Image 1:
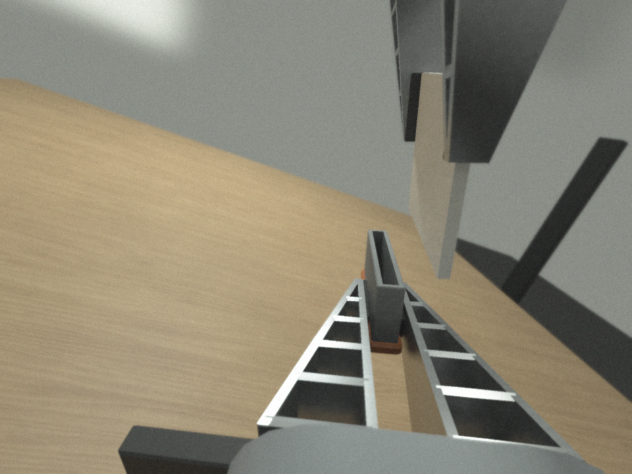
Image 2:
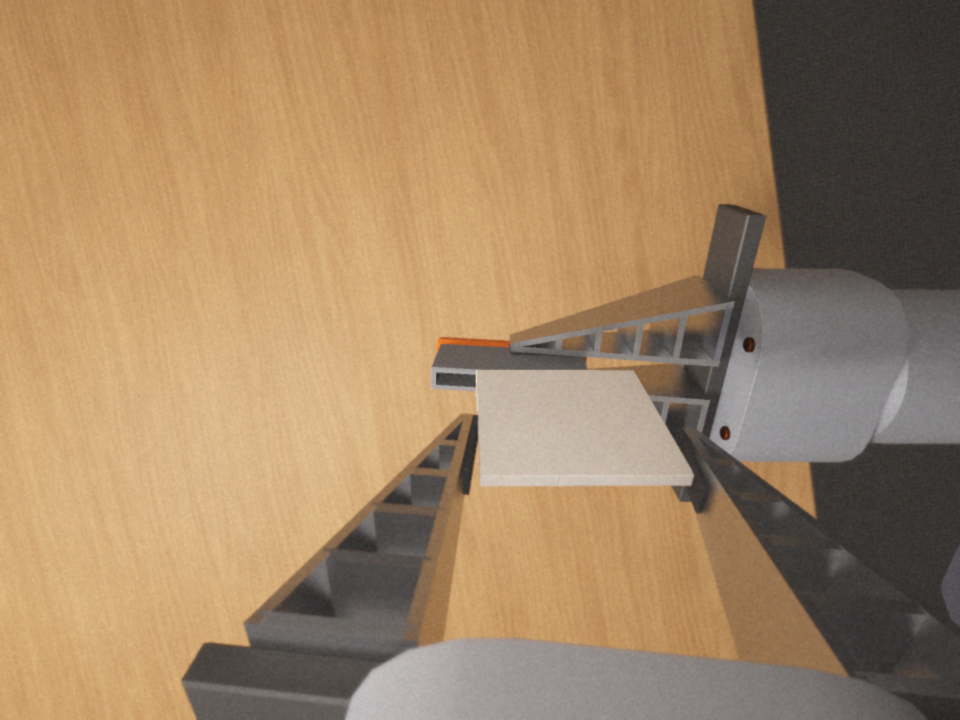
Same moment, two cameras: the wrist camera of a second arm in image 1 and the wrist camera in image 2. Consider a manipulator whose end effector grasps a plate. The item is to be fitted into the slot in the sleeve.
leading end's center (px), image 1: (424, 237)
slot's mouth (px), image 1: (383, 252)
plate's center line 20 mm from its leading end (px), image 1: (432, 176)
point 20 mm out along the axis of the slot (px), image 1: (388, 201)
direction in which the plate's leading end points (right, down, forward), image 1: [0.03, 0.90, 0.44]
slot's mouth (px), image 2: (508, 383)
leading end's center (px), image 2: (554, 374)
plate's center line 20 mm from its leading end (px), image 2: (565, 411)
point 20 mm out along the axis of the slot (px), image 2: (505, 414)
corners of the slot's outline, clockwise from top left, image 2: (435, 372), (583, 381), (582, 393), (436, 384)
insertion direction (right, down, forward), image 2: [0.10, -0.43, 0.90]
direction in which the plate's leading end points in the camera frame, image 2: [-0.02, -0.48, 0.88]
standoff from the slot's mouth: 12.4 mm
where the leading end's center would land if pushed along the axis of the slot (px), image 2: (553, 357)
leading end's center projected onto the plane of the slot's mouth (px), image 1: (419, 271)

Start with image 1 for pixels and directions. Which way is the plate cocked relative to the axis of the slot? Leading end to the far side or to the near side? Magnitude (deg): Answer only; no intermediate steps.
7 deg to the far side

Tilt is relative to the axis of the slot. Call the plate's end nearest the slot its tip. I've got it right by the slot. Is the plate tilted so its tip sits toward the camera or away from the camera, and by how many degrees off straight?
Tip away from the camera, 7°

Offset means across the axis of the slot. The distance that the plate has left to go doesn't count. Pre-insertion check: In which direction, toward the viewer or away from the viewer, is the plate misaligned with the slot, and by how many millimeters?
Toward the viewer, 12.0 mm

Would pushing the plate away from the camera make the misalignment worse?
No

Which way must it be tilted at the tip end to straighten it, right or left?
left

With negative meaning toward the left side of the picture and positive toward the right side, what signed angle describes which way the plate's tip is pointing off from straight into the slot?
+2°

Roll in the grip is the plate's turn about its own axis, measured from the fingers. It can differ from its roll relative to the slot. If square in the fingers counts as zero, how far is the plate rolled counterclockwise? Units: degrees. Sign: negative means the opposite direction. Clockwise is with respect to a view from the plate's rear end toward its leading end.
0

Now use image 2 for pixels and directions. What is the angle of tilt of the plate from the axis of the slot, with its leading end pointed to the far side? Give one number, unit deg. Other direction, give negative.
-3

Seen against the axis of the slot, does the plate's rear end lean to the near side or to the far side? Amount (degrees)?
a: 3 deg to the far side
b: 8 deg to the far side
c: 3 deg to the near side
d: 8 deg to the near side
a
